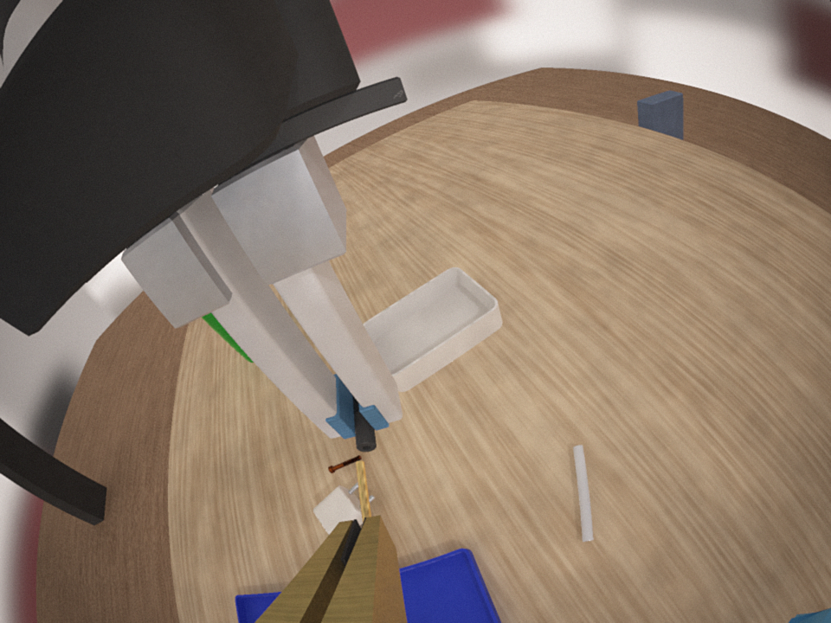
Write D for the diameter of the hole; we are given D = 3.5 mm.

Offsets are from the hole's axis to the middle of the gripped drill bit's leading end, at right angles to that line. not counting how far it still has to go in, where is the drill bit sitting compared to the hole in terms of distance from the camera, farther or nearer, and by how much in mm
nearer, 7.6 mm

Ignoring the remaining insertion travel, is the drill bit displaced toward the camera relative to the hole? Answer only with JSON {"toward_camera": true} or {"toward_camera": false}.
{"toward_camera": true}

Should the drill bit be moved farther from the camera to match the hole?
Yes

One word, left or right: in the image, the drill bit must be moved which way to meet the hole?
right

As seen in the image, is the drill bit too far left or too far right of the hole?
Too far left

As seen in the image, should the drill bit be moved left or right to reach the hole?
Right
